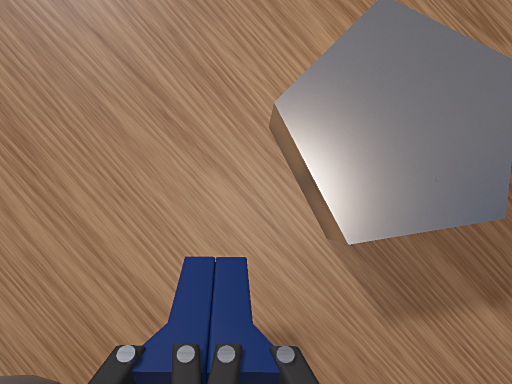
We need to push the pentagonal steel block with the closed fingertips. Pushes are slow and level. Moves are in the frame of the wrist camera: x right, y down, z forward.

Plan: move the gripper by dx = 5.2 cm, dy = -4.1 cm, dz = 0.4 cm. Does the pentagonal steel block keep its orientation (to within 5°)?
Yes

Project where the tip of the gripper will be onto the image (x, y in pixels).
(367, 154)

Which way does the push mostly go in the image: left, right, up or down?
right

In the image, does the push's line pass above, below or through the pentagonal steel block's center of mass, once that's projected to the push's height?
Through it

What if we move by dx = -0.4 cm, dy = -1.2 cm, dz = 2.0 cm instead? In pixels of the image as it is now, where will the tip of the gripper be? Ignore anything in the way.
(210, 233)

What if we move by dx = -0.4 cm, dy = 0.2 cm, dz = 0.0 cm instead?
(205, 282)
